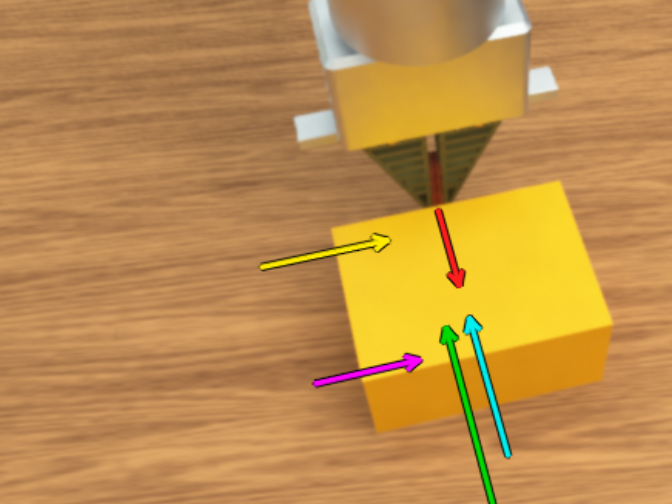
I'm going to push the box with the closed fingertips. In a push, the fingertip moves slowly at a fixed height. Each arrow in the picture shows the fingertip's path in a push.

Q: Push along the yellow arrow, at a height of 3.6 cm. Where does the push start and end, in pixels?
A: From [262, 267] to [387, 240]

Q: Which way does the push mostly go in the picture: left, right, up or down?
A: right

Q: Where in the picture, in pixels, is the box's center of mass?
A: [469, 305]

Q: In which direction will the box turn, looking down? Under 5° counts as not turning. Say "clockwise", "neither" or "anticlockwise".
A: clockwise
